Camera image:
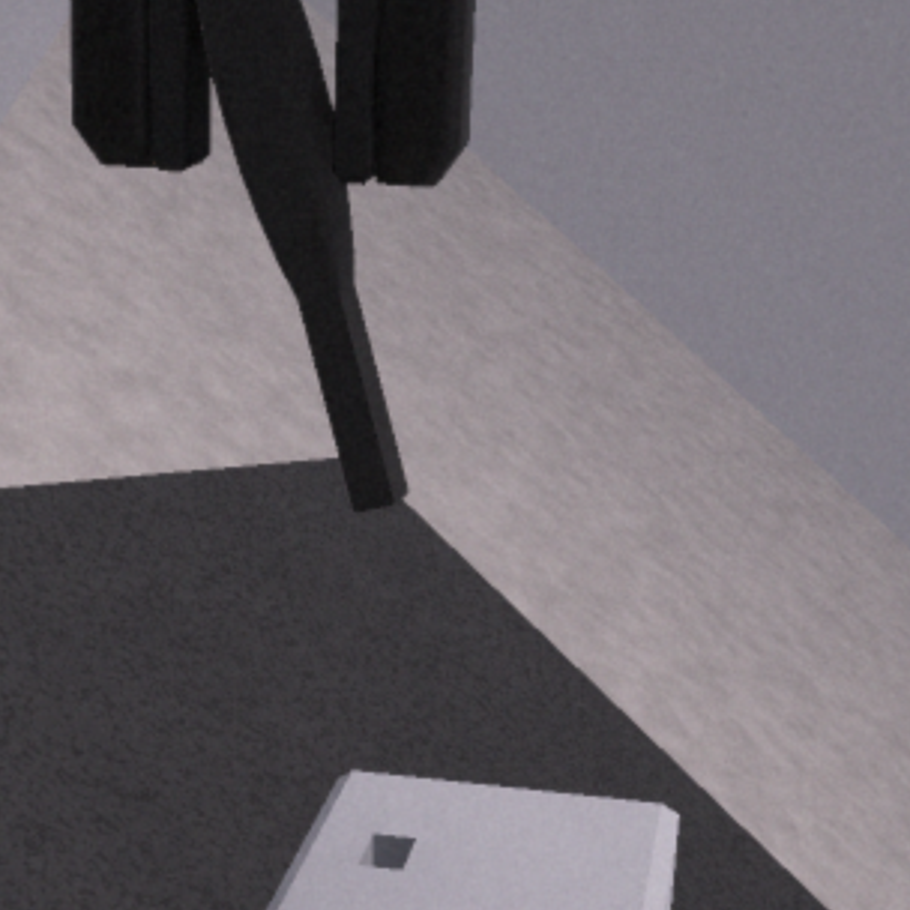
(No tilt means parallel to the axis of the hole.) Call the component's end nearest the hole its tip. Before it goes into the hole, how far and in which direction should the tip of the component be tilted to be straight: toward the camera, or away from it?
10.5° away from the camera
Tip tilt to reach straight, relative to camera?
10.5° away from the camera.
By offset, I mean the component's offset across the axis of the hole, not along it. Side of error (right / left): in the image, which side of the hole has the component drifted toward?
Left
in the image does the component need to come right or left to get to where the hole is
right
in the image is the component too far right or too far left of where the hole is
too far left
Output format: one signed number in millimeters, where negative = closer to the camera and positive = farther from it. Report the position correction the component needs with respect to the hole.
-1.2
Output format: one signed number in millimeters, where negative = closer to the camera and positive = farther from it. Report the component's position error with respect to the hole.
1.2
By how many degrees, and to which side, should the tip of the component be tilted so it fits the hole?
16.8° to the left
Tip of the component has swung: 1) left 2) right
2
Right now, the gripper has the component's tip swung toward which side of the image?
Right
